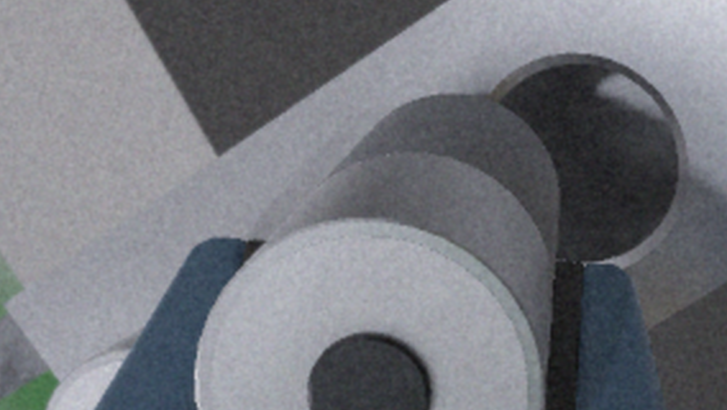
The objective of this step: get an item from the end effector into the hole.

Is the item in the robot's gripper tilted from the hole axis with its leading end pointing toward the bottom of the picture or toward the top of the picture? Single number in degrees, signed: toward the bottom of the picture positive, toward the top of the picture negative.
1

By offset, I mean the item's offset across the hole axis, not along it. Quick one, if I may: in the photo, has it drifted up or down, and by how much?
Down, 1.4 mm

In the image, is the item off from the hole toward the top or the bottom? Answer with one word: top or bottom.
bottom

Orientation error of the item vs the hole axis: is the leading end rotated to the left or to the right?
left

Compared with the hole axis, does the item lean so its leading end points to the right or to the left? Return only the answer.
left

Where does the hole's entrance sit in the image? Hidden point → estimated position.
(577, 166)

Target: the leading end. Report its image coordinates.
(454, 197)

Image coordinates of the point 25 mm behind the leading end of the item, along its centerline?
(433, 245)

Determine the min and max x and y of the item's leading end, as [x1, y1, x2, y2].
[348, 93, 559, 299]

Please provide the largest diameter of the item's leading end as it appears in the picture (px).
212 px

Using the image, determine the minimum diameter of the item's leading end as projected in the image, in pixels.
204 px

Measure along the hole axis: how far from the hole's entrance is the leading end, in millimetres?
Can't tell exactly when looking along the axis: about 1 to 20 mm. A side view would settle it.

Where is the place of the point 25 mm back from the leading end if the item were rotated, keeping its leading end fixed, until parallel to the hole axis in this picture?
(377, 250)

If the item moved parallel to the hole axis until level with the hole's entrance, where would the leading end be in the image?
(484, 177)
